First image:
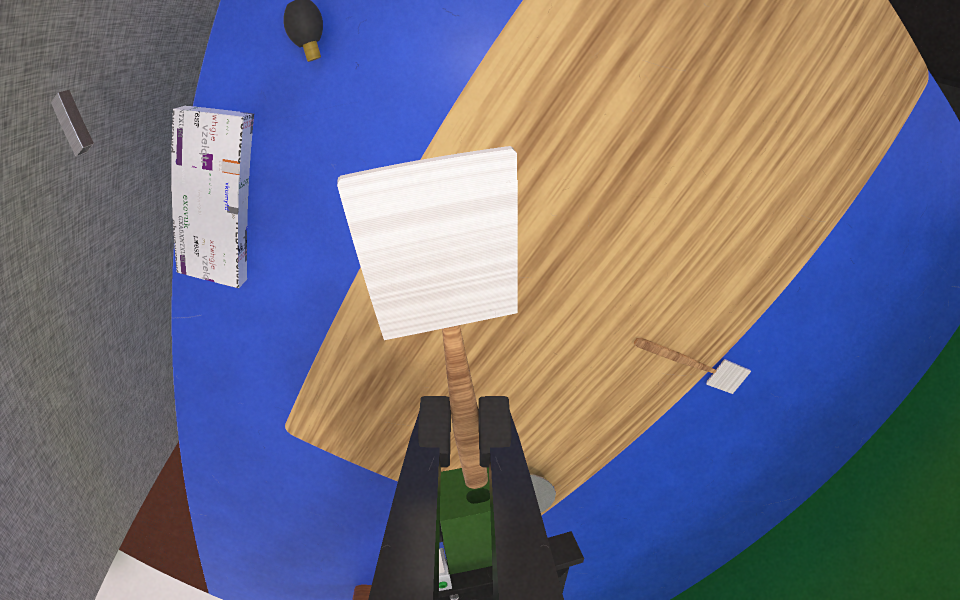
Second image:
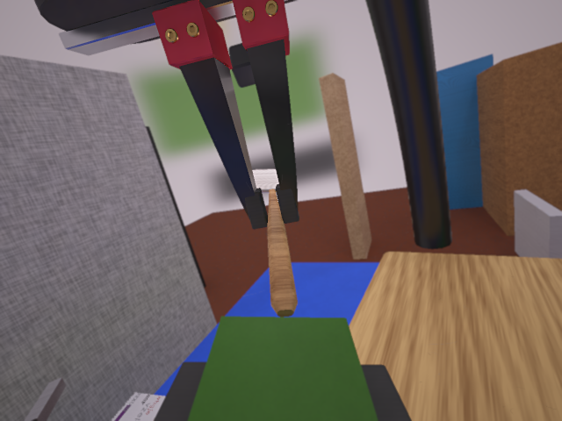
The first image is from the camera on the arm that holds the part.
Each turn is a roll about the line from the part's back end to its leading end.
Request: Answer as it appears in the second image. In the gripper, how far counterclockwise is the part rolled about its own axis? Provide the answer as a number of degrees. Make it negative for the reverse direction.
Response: -12
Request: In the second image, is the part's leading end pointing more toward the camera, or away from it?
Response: Toward
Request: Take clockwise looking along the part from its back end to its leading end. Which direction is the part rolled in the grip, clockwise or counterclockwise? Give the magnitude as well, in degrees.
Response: Counterclockwise, 12°
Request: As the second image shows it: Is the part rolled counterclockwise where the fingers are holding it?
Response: No
